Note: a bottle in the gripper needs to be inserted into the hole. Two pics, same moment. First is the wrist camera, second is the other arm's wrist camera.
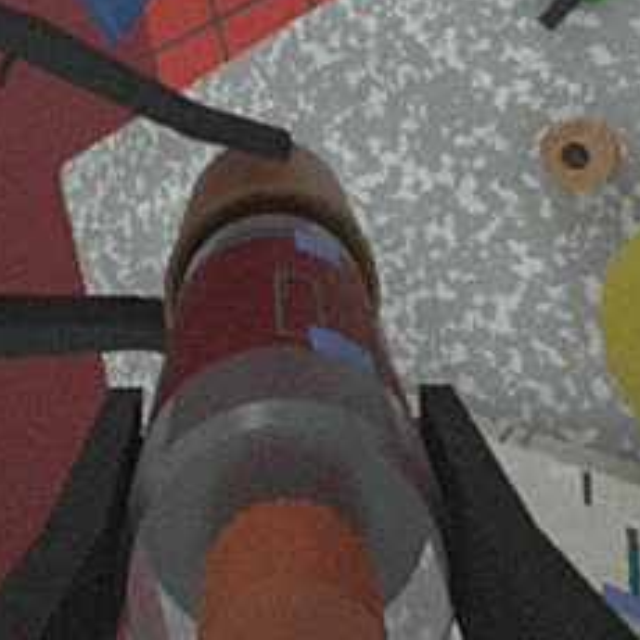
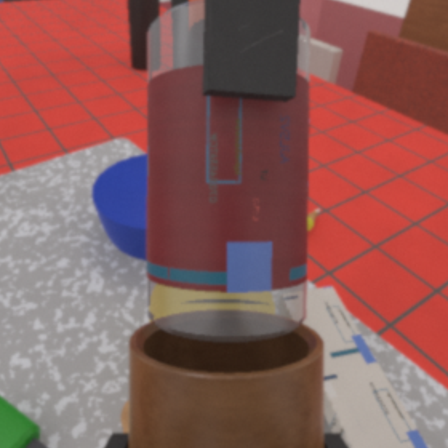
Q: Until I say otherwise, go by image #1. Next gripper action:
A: It's lined up and straight, so guide it straight in.
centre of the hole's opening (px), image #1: (271, 295)
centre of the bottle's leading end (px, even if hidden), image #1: (273, 305)
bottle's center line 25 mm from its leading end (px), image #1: (276, 360)
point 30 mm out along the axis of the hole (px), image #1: (275, 357)
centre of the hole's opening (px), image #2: (225, 335)
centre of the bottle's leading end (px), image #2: (225, 316)
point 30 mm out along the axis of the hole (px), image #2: (225, 229)
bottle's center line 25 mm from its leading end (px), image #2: (226, 228)
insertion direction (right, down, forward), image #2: [0.00, 1.00, 0.02]
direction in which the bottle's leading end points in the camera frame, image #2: [-0.01, 1.00, 0.01]
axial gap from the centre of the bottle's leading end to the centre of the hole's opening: 5.2 mm
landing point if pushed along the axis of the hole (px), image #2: (225, 334)
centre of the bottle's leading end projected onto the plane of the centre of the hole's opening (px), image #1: (272, 296)
